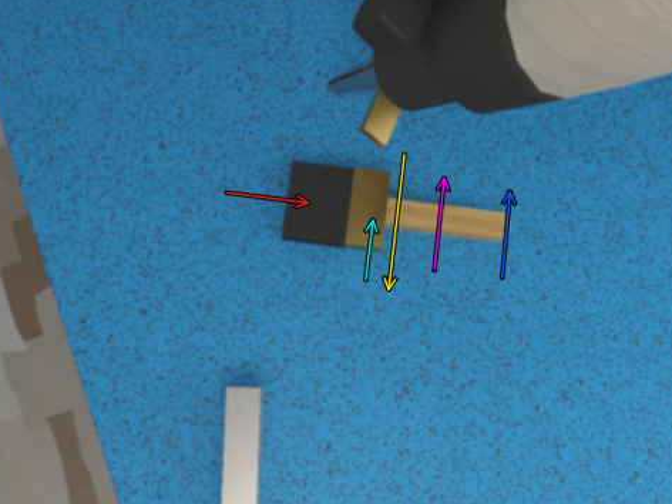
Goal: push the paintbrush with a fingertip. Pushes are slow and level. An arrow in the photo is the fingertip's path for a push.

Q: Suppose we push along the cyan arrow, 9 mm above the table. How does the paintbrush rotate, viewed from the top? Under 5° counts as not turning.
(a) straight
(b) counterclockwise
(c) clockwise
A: a
